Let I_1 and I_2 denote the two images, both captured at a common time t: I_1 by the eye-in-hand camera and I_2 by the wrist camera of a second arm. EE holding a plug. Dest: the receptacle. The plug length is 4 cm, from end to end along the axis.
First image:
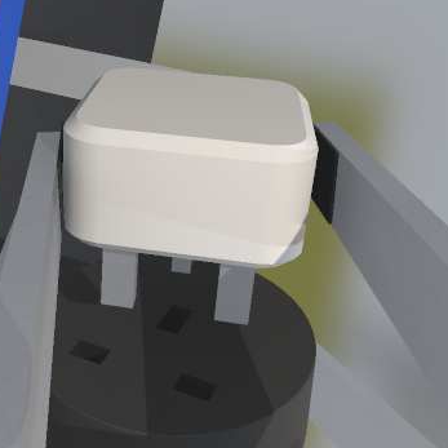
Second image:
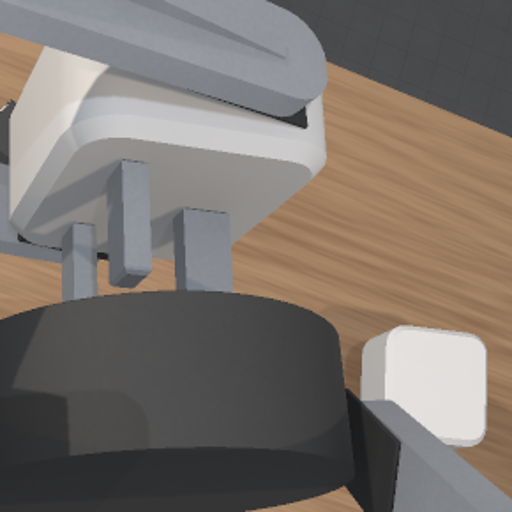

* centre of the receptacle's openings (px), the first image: [160, 339]
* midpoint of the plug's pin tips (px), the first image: [178, 283]
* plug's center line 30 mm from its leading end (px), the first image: [190, 149]
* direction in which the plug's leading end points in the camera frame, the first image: [-0.04, 0.92, 0.38]
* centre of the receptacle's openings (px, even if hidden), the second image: [107, 364]
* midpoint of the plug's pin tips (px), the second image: [161, 311]
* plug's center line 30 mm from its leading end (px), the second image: [155, 133]
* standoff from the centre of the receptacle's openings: 8 mm
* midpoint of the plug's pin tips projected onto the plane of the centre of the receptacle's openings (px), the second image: [164, 362]
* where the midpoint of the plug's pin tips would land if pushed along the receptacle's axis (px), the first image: [177, 316]

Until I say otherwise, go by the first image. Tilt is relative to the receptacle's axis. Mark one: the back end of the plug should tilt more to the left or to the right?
left

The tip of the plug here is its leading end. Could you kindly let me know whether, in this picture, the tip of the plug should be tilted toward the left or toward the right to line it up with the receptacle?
The tip should be tilted toward the right.

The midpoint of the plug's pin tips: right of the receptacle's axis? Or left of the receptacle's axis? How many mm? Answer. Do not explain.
right, 3 mm

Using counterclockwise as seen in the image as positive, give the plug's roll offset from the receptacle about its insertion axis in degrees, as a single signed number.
16

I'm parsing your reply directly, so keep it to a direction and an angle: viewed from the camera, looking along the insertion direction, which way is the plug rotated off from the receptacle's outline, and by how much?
counterclockwise 16°

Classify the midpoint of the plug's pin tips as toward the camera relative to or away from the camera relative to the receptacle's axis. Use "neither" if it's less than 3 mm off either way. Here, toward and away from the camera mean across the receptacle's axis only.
away

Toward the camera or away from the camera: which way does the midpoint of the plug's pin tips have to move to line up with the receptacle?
toward

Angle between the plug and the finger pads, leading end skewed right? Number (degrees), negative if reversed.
-4
